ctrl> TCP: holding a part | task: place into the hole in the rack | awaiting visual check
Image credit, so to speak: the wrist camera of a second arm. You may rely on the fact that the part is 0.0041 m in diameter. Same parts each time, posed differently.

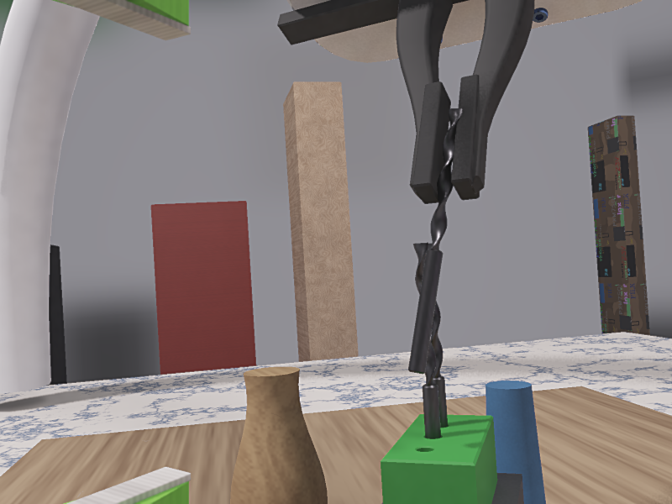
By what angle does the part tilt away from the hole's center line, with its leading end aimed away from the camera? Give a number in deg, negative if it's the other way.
-9
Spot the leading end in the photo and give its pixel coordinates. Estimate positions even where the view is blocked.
[416, 372]
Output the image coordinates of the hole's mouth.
[425, 448]
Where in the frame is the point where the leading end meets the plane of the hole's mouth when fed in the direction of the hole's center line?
[421, 452]

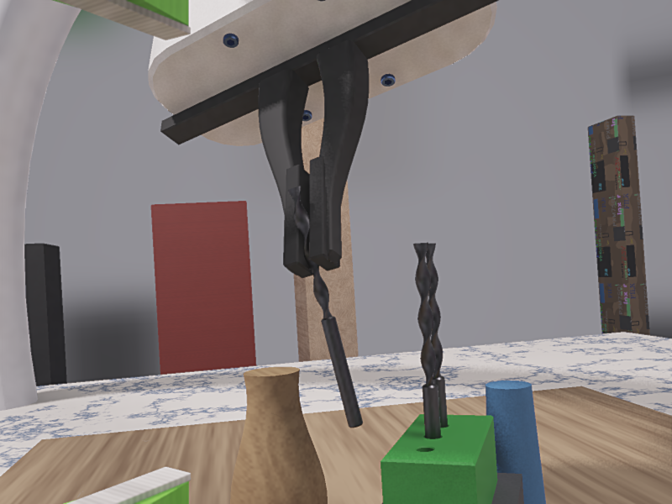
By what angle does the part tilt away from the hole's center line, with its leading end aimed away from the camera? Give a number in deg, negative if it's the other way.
-2
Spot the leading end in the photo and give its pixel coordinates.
[356, 426]
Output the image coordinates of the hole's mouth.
[425, 448]
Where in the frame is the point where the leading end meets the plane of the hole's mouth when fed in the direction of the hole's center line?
[356, 434]

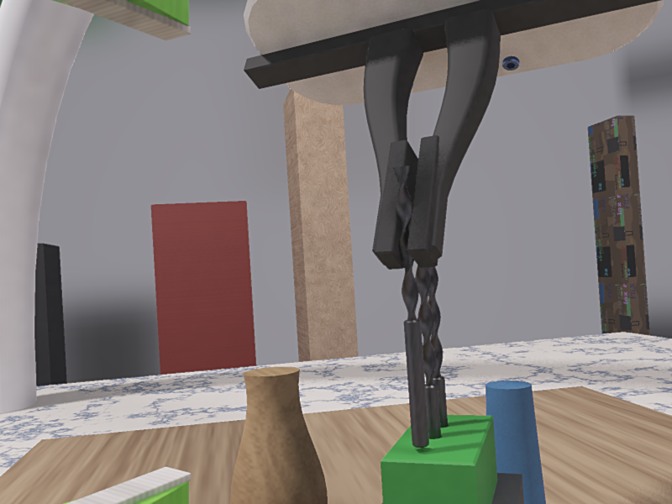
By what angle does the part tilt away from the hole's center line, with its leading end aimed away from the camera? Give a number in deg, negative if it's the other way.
0
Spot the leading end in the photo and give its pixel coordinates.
[420, 445]
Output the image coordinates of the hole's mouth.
[425, 448]
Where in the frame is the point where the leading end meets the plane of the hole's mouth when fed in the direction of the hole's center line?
[421, 452]

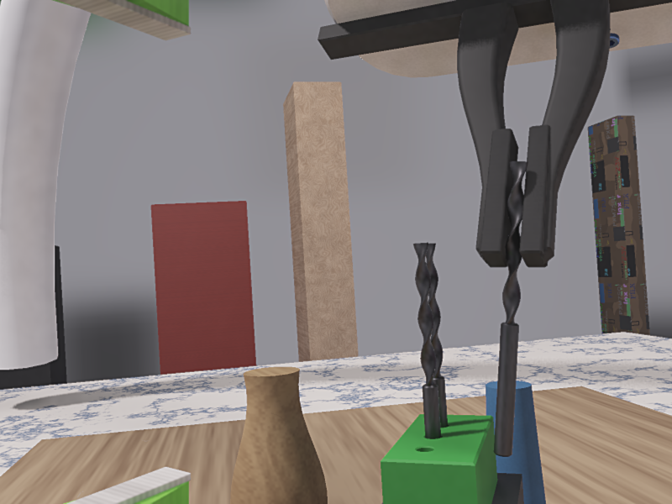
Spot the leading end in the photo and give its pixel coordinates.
[502, 454]
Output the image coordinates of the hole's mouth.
[425, 448]
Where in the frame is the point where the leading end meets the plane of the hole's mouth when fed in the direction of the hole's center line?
[502, 456]

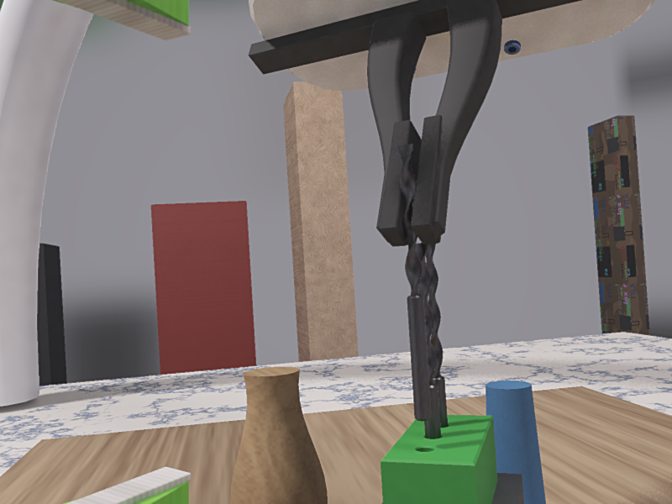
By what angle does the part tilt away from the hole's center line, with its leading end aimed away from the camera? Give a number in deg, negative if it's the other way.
0
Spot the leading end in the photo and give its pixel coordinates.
[423, 419]
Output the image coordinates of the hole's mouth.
[425, 448]
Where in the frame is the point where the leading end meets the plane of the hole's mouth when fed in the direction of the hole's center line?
[425, 448]

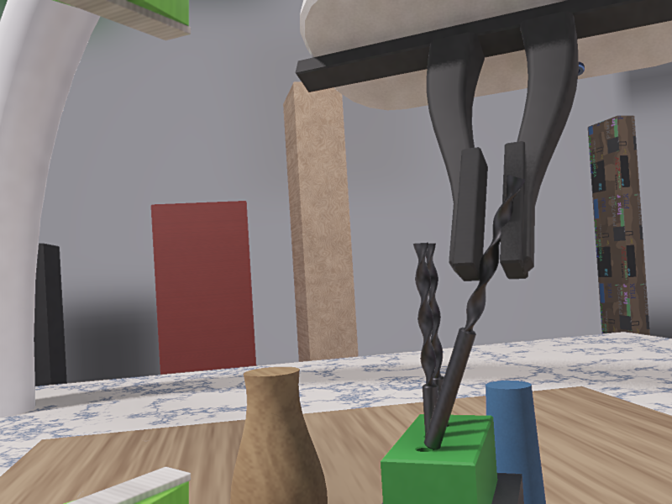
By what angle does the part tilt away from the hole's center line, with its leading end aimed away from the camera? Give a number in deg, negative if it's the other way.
8
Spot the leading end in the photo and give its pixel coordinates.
[431, 446]
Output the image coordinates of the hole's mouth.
[425, 448]
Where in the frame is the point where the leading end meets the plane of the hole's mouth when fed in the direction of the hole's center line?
[431, 449]
